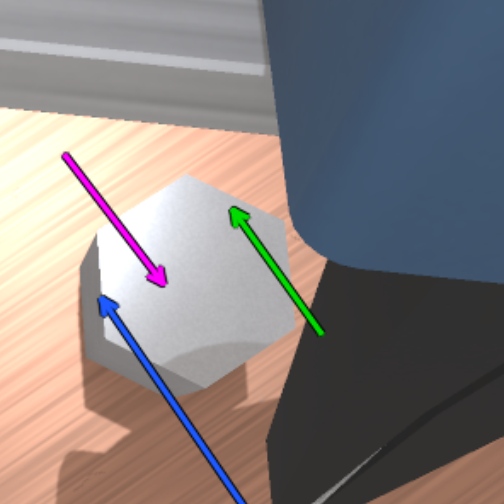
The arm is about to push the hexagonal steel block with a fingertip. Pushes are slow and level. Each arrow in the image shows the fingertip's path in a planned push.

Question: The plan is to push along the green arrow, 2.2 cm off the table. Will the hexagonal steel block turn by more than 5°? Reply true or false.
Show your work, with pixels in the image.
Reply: The push goes from (321, 333) to (233, 210).
In the image, it goes mostly up.
The center of mass is at (177, 294). Projected to the push's height, it's at (181, 291).
The push's line passes right of the center of mass.
Pushing up, right of the center of mass, turns it counterclockwise.
Answer: true
